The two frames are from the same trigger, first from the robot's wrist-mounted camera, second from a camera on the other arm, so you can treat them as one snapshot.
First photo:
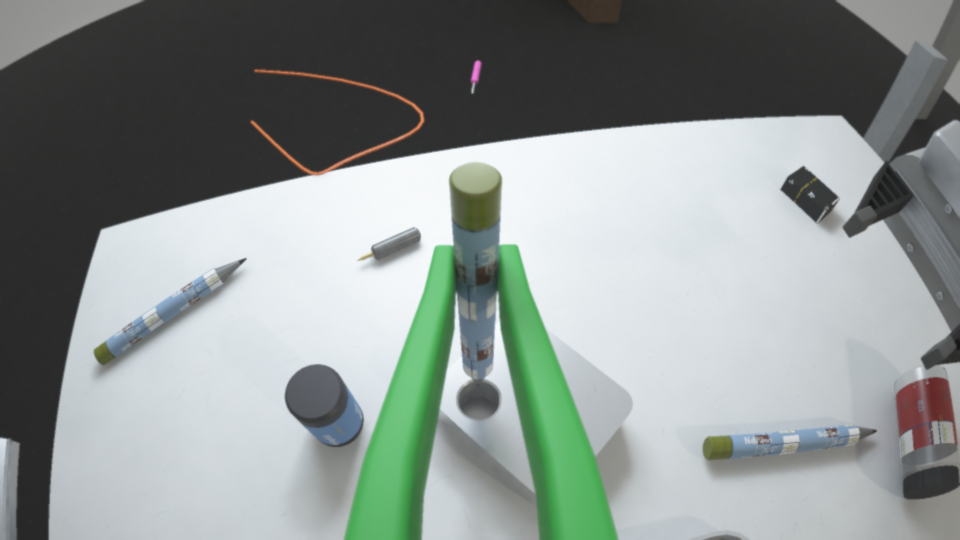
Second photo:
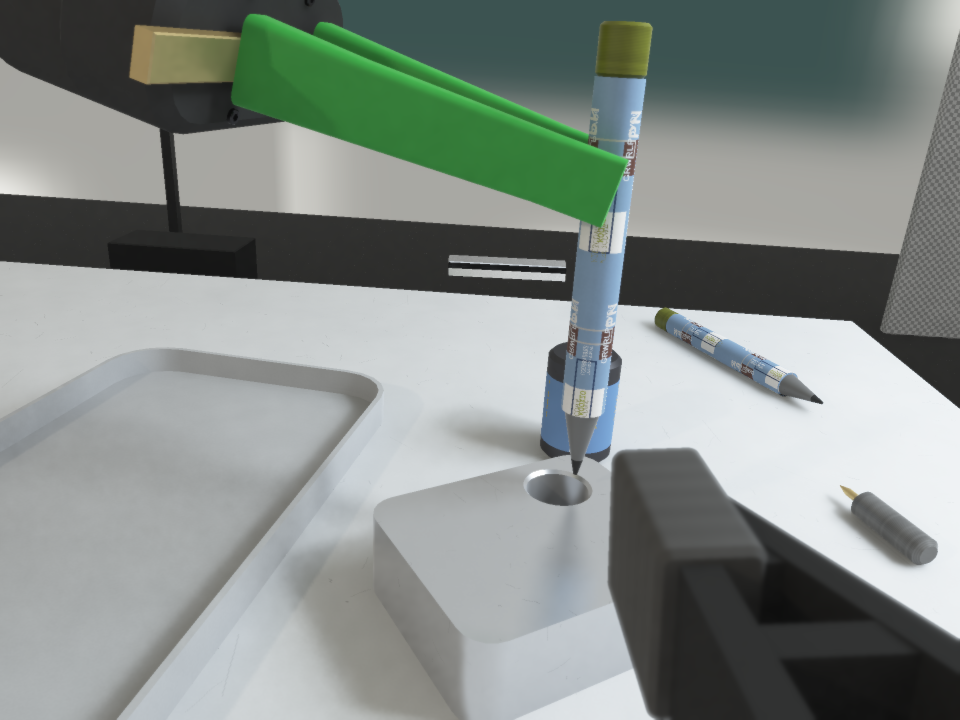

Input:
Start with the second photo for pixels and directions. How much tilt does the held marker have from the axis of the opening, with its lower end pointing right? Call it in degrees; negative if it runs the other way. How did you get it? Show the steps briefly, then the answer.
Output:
Lower end at [575, 473]
50 mm back along its center line: [590, 341]
If it were straight, that would be at [590, 341]
The difference has a component of 0.5 px left
At about 3.07 px/mm, that's 0.5 / 3.07 = 0.2 mm
Its top leans asin(0.2 / 50) = 0° that way
Final answer: 0

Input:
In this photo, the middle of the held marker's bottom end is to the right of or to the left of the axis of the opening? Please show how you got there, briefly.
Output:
Lower end at [575, 473], opening at [557, 486]
Gap along the axis ≈ 6.4 mm
Pushed straight in, it lands at [573, 489]
Its miss has a component of 15.8 px right
Scale that way ≈ 2.82 px/mm
Offset = 15.8 / 2.82 = 5.6 mm
Final answer: Right

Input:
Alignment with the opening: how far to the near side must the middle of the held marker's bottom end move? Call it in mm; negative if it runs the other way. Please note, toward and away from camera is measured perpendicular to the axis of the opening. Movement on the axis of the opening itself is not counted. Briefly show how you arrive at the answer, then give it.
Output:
The second photo: lower end at [575, 473], opening at [557, 486]
The first photo: lower end at [478, 385], opening at [478, 399]
Let g be the gap along the axis, d the offset away from the second photo's camera, and s the offset to the right in the second photo
s ≈ 5.6 mm
In the second photo it looks 5.3 mm out along the axis: 0.86 g + 0.51 d - 0.01 s = 5.3
In the first photo it looks -0.3 mm across the axis (right is positive): -0.99 d - 0.12 s = -0.3
Solving: g = 6.5 mm, d = -0.4 mm
Final answer: -0.4
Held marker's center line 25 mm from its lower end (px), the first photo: [477, 365]
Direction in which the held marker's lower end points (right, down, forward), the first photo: [0.00, 0.59, 0.81]
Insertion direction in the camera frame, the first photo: [0.00, 0.59, 0.81]
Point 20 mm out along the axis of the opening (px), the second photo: [563, 437]
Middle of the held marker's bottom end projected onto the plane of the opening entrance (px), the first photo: [478, 389]

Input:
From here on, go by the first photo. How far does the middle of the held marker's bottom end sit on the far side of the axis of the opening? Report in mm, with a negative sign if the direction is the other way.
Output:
5.6
